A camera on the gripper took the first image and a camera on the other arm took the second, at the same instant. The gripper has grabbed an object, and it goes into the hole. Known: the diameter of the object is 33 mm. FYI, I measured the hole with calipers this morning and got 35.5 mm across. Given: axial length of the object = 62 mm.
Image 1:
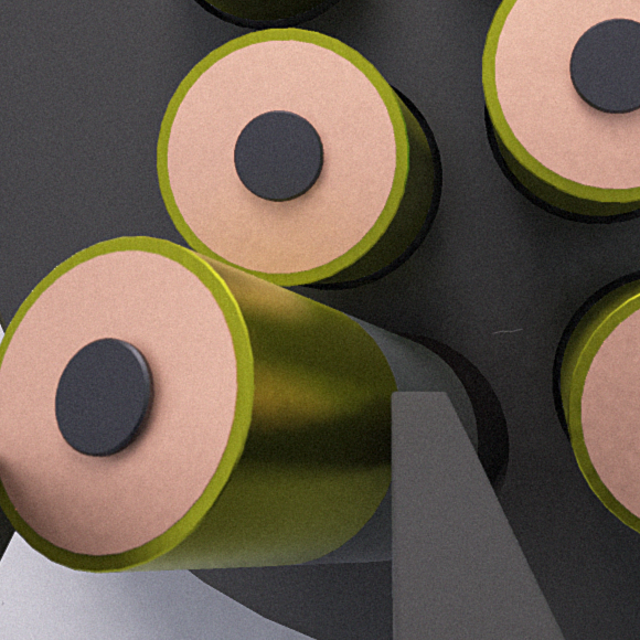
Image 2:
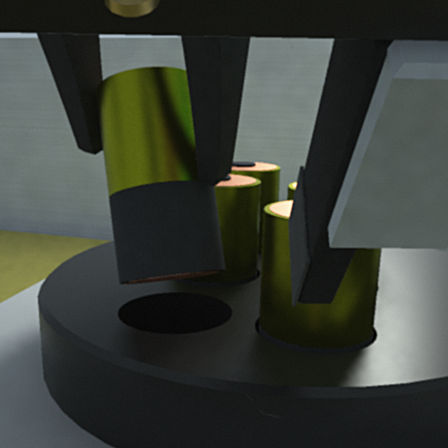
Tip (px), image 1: (374, 445)
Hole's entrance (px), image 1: (396, 445)
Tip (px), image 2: (172, 277)
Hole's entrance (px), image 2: (175, 311)
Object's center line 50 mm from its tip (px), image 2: (152, 120)
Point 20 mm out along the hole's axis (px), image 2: (175, 249)
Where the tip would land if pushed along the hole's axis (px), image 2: (173, 308)
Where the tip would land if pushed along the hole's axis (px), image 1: (383, 434)
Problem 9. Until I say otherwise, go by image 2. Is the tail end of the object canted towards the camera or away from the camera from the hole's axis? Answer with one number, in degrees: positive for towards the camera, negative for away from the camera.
-21
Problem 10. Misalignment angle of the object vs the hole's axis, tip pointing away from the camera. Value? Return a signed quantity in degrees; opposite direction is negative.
-21
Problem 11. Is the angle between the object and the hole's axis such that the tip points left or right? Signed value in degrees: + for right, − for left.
7
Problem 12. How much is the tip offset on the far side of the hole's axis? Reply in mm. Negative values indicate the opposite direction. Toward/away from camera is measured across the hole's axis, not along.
2.4
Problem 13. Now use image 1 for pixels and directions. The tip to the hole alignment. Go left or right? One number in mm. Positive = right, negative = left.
2.0
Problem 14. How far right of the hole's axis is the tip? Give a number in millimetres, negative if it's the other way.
-2.0
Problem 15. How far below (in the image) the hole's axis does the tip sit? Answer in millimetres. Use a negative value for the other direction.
-1.5
